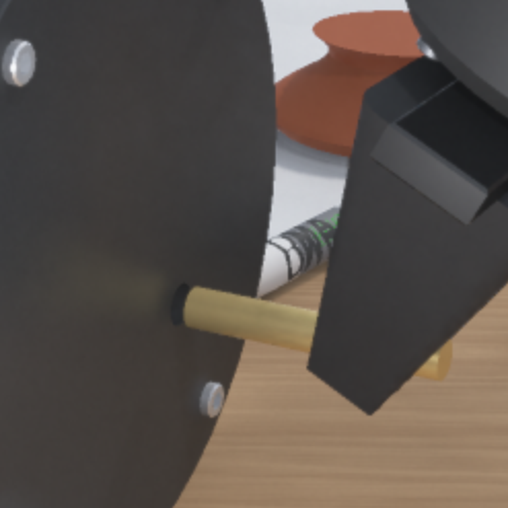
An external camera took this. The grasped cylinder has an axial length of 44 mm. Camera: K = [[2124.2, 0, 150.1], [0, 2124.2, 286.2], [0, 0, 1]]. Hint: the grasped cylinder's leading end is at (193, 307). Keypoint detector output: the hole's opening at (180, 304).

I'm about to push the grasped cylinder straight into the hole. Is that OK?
Yes. It's lined up and straight, so slide it straight in.
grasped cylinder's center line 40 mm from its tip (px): (421, 355)
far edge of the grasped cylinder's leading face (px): (201, 308)
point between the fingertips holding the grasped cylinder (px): (356, 377)
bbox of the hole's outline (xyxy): [170, 283, 190, 326]
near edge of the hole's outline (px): (171, 302)
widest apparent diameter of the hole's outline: 44 px
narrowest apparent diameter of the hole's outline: 18 px
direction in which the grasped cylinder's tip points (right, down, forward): [-0.89, -0.18, 0.43]
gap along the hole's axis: 2.3 mm
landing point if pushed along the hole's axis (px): (180, 304)
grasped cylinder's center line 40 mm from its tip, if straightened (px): (421, 355)
